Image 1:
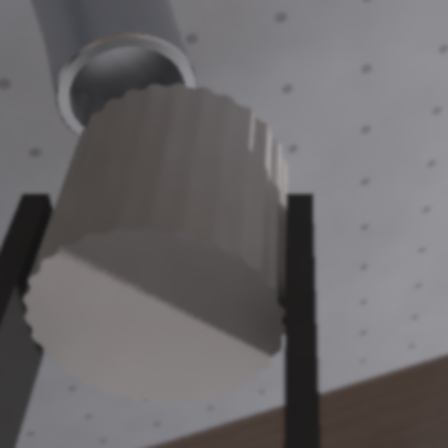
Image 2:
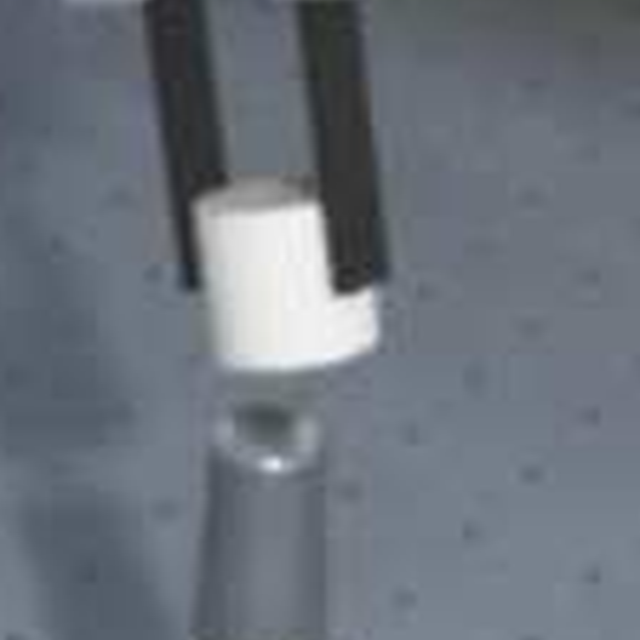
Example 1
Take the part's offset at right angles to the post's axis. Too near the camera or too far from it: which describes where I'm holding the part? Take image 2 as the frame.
Too near the camera.
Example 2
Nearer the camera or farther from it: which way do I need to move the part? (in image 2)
Farther from it.
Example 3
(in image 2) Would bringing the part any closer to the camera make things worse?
Yes
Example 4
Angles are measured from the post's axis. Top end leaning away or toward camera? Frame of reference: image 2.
away
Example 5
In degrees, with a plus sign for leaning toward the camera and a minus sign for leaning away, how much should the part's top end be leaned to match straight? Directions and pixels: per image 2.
+16.3°
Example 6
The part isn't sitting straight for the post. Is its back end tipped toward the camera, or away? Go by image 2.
Away
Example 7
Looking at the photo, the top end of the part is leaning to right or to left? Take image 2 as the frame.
left
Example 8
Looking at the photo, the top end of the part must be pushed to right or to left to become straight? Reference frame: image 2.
right
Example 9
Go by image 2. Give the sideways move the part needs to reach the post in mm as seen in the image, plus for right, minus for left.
-4 mm
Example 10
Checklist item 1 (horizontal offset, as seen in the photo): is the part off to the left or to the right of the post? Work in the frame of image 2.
Right
